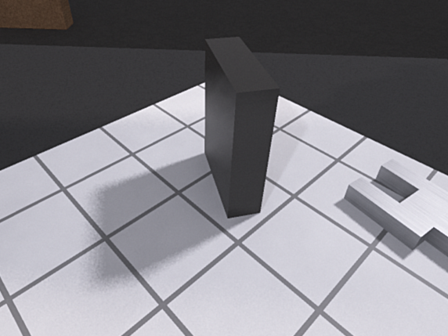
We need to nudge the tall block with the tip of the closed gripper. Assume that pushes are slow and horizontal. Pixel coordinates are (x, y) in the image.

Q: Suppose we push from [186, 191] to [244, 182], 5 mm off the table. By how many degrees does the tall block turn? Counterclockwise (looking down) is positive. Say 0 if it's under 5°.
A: 30
